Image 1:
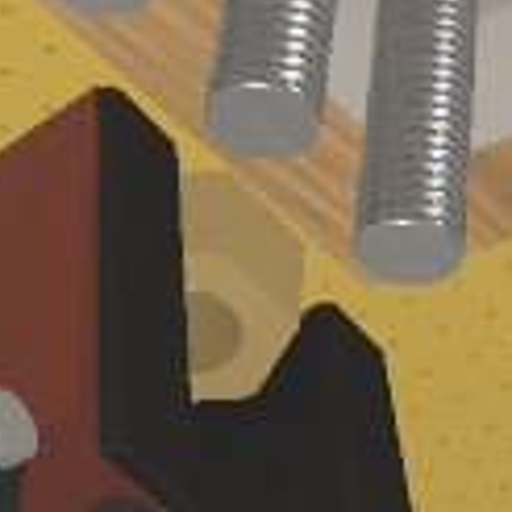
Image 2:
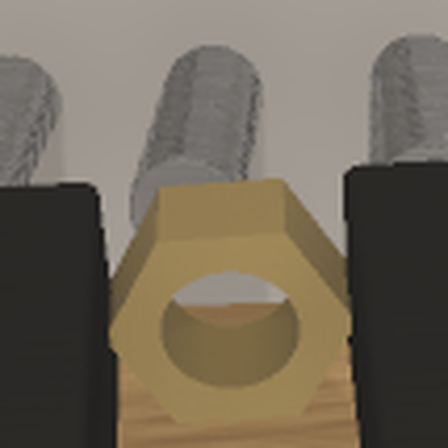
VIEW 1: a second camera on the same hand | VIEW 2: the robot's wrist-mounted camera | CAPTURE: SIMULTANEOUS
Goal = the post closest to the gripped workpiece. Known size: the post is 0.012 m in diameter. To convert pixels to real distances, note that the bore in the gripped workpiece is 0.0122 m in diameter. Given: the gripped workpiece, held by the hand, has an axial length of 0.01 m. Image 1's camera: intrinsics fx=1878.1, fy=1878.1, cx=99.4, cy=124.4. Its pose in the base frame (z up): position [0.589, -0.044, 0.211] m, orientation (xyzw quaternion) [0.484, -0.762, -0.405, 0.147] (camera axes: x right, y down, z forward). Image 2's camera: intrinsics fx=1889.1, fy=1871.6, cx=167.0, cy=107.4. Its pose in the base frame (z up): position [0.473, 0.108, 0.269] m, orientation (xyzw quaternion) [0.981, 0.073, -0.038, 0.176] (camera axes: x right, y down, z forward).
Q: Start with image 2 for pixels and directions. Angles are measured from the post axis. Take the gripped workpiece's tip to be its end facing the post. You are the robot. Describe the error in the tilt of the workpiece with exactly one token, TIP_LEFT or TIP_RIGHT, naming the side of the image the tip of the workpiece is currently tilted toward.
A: TIP_LEFT

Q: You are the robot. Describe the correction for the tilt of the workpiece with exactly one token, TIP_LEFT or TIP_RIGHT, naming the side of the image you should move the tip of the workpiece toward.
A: TIP_RIGHT

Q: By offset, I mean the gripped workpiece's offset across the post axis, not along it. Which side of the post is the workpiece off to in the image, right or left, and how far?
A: Right, 5.4 mm

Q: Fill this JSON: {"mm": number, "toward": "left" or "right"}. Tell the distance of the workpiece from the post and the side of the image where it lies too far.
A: {"mm": 5.4, "toward": "right"}

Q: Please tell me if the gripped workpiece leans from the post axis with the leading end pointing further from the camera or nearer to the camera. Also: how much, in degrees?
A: nearer, 5.7°

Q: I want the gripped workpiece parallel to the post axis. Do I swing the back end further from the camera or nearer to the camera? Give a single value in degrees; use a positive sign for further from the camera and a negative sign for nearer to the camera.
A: -5.7

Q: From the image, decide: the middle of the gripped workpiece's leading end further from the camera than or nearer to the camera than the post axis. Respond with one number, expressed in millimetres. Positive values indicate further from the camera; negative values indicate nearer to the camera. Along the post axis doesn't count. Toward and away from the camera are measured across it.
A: -3.1

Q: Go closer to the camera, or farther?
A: Farther.

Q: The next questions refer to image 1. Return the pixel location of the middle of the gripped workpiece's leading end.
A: (184, 246)

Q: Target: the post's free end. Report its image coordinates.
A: (261, 124)

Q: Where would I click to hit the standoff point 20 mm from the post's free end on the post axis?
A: (236, 289)

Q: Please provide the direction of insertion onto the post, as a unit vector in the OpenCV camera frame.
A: [0.17, -0.76, 0.63]

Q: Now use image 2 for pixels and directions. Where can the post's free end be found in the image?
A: (184, 211)

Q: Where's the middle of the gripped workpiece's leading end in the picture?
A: (229, 270)

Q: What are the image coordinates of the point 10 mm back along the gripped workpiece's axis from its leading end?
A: (230, 329)

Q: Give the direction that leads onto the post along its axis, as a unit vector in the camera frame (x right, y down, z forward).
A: [0.10, -0.34, 0.93]

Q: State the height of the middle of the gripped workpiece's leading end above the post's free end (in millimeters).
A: 18.5 mm

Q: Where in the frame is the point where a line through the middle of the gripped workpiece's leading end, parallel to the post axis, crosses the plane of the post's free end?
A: (242, 195)

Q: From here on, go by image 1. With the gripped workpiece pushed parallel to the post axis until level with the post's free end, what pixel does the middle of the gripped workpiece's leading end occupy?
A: (210, 95)
